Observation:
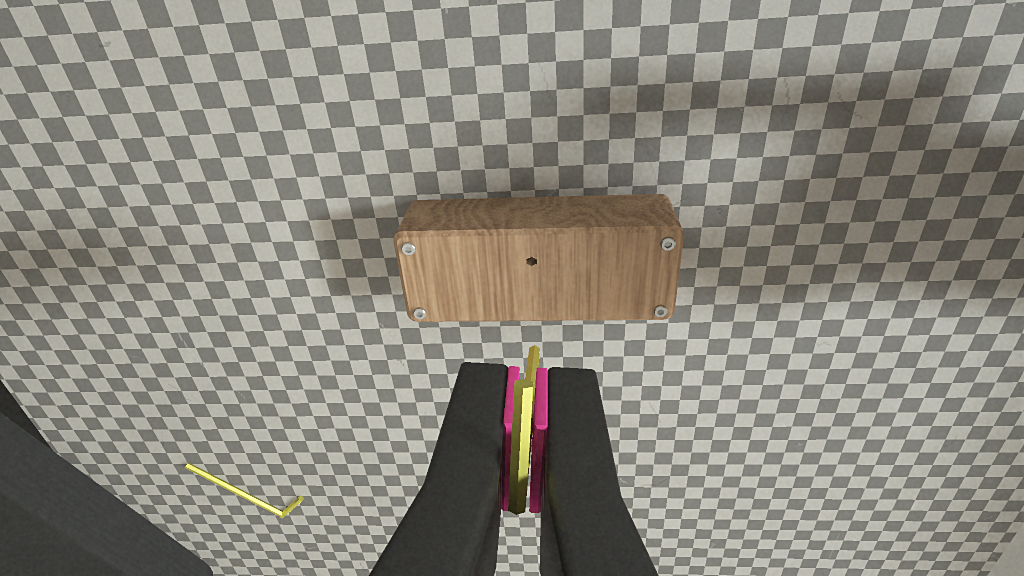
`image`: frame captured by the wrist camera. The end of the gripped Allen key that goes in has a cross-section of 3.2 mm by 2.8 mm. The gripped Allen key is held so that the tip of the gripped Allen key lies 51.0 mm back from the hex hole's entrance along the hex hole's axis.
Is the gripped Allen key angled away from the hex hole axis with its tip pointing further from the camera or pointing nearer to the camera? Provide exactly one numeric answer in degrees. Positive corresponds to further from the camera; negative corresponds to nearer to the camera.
15.3
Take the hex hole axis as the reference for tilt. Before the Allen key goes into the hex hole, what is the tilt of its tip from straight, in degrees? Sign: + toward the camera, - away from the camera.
-15.3°
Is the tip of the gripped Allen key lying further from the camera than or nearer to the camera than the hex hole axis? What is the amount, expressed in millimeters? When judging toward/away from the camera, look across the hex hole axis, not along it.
Nearer, 3.1 mm
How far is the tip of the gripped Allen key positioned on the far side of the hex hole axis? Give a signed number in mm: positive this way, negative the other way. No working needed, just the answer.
-3.1
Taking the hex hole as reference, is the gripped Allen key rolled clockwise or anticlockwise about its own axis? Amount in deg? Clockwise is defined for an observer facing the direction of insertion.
Hard to tell from this view: probably between 26.0° clockwise and 3.0° anticlockwise. A closer look or another angle would help.
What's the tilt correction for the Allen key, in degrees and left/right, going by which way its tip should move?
1.9° left
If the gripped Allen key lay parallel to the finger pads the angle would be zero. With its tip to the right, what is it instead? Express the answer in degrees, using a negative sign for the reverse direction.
2.0
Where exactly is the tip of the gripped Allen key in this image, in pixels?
[534, 350]
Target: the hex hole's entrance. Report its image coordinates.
[531, 261]
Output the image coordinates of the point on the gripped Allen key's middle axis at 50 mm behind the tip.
[521, 465]
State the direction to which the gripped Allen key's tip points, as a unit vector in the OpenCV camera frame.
[0.08, -0.30, 0.95]
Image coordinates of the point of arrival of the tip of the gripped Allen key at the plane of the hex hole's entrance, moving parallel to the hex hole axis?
[538, 254]
